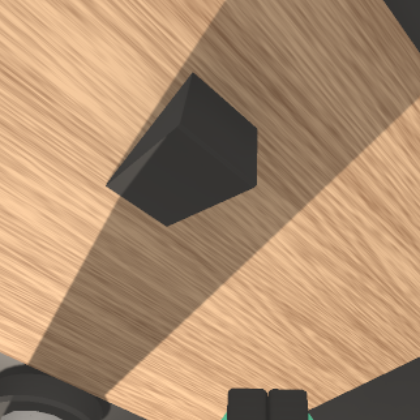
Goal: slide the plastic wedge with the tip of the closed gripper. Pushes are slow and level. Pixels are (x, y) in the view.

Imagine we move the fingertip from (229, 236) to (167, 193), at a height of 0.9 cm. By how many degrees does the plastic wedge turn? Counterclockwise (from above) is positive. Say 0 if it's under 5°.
-33
